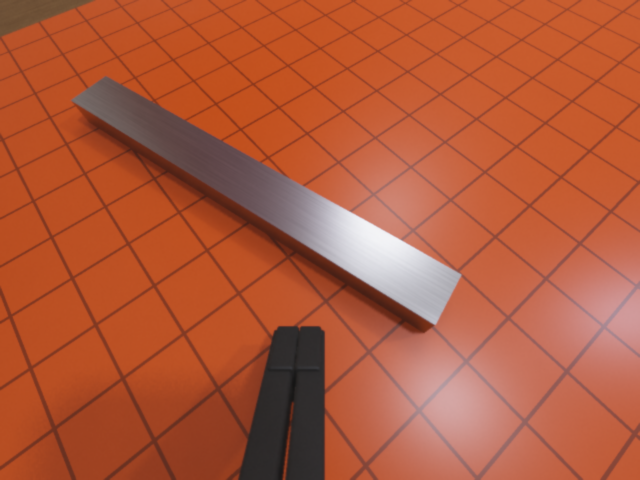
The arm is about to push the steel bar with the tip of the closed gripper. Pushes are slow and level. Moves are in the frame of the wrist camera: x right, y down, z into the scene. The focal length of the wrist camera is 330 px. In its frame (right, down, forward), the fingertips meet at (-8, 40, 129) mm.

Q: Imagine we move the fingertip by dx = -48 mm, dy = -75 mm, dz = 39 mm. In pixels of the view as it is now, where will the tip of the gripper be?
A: (210, 169)

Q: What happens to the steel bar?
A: It slides along with almost no turn.

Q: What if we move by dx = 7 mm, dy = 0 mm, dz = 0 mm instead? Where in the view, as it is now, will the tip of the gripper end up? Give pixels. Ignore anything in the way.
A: (316, 341)

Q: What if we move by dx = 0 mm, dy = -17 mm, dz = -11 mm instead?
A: (297, 302)

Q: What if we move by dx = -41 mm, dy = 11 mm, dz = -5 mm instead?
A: (188, 375)
